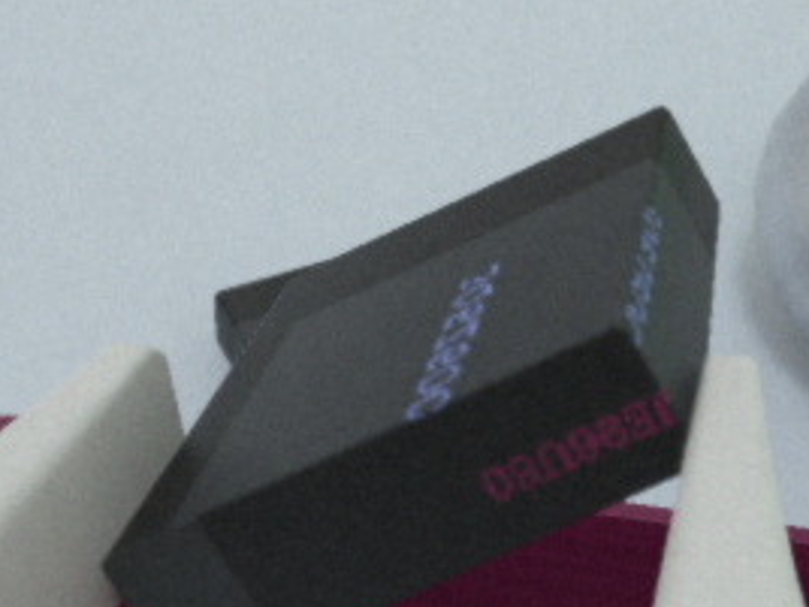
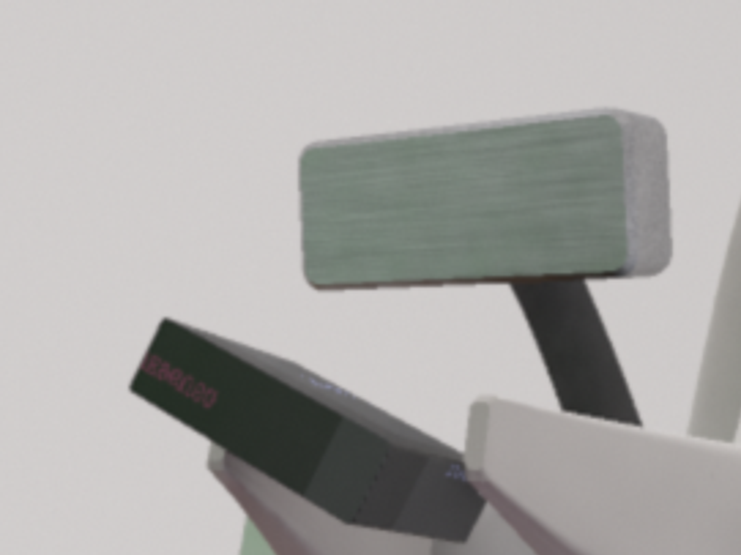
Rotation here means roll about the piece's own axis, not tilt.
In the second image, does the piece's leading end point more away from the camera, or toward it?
Toward

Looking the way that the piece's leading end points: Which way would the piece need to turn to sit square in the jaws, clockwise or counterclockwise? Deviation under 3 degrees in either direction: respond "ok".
Clockwise

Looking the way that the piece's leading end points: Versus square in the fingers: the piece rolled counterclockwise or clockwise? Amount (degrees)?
Counterclockwise, 26 degrees
